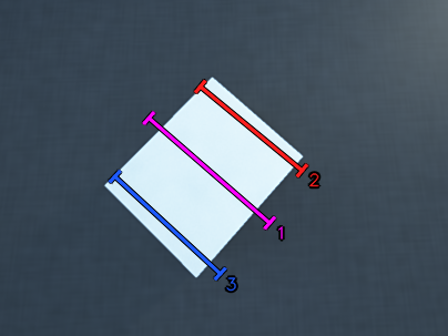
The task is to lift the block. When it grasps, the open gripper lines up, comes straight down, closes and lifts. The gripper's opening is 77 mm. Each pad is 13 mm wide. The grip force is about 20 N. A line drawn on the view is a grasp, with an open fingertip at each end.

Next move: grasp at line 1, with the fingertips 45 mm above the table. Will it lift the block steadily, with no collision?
Yes
